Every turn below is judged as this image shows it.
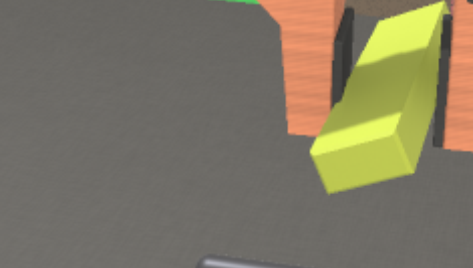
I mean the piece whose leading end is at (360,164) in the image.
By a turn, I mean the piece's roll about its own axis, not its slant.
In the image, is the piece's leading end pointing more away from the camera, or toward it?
Toward
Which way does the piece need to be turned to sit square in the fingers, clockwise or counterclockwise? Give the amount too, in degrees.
Clockwise, 24 degrees
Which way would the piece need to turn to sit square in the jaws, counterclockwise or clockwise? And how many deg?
Clockwise, 24 degrees
